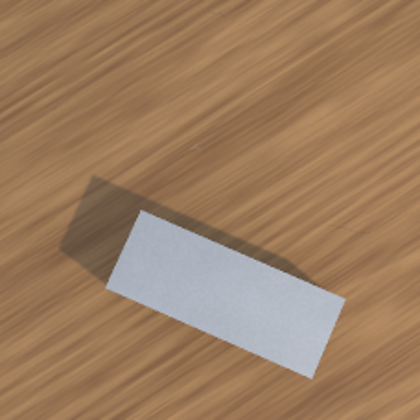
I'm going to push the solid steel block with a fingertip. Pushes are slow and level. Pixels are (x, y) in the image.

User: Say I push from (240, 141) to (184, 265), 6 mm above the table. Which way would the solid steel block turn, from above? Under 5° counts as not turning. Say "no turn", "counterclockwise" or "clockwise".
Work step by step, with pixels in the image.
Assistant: In the image, it goes mostly down.
The center of mass is at (226, 295).
The push's line passes left of the center of mass.
Pushing down, left of the center of mass, turns it counterclockwise.
Answer: counterclockwise
